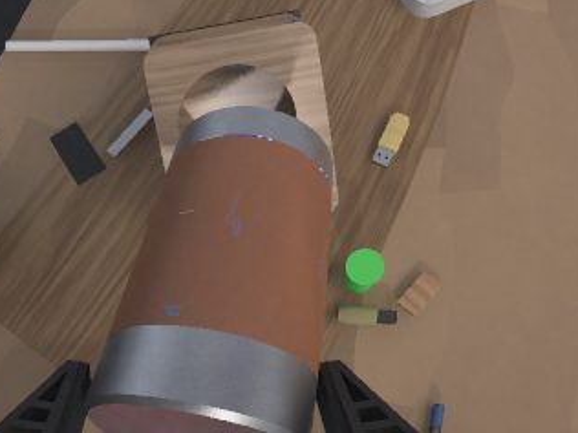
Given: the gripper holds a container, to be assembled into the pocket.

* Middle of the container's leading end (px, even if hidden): [253, 163]
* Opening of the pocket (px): [237, 122]
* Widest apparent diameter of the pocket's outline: 119 px
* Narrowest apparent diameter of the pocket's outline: 112 px
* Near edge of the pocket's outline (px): [224, 65]
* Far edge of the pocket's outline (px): [249, 176]
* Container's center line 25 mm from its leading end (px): [244, 210]
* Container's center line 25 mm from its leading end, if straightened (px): [259, 187]
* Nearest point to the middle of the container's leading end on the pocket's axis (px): [249, 181]
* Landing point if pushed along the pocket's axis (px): [240, 109]

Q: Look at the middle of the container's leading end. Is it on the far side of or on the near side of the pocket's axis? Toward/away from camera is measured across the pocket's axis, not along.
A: Near side

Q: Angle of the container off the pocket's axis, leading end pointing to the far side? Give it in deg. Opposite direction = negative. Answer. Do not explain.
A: -22

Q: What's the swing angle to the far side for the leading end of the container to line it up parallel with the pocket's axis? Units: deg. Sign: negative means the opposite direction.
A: 22

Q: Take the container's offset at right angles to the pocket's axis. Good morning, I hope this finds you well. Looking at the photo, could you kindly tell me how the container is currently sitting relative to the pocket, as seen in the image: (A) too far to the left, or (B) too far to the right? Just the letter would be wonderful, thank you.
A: B
